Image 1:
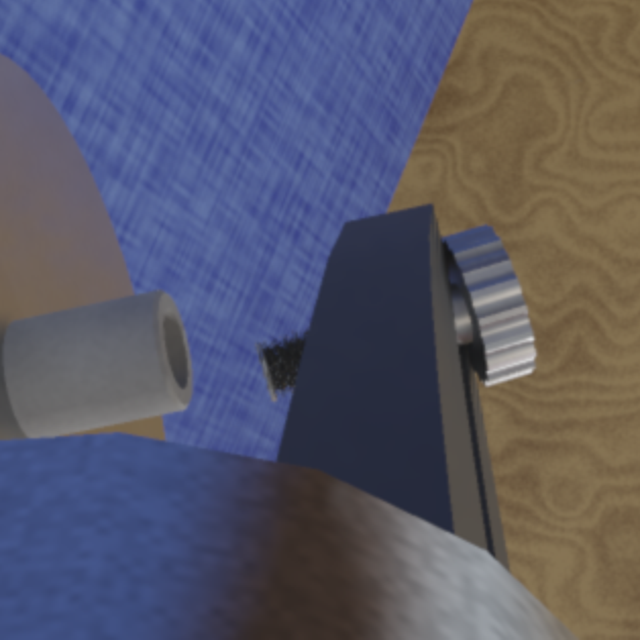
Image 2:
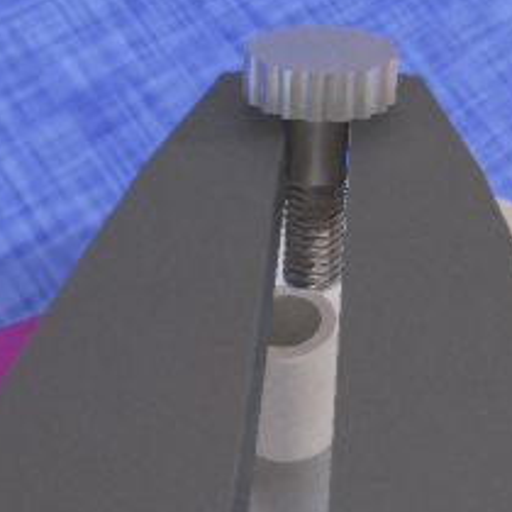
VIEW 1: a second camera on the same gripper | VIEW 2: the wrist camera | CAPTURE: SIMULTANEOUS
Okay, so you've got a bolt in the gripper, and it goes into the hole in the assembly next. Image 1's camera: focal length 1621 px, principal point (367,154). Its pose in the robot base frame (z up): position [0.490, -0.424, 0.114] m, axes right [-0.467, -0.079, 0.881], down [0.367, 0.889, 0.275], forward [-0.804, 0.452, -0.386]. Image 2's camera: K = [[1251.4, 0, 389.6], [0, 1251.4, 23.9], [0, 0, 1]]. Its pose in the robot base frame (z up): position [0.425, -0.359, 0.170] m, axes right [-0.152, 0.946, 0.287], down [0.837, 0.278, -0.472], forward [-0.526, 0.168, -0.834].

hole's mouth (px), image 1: (175,348)
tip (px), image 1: (263,372)
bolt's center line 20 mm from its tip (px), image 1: (468,309)
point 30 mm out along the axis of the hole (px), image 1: (492,282)
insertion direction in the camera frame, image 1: [-0.97, 0.21, 0.10]
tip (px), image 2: (312,278)
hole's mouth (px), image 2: (284,320)
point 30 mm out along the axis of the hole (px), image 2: (275,75)
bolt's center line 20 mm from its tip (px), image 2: (320,87)
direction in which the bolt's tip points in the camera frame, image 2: [-0.06, 0.95, 0.30]
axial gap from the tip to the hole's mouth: 7.7 mm
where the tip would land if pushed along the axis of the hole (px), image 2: (313,336)
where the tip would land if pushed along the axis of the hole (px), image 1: (183,388)

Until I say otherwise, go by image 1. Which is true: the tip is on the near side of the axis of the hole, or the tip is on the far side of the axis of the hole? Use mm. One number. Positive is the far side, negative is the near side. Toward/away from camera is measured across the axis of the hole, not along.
-0.2

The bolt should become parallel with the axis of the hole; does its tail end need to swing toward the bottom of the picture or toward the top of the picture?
down

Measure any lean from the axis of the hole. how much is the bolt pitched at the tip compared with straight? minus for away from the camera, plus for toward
+12°

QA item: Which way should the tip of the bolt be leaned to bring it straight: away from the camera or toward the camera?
The tip should be leaned 12° away from the camera.
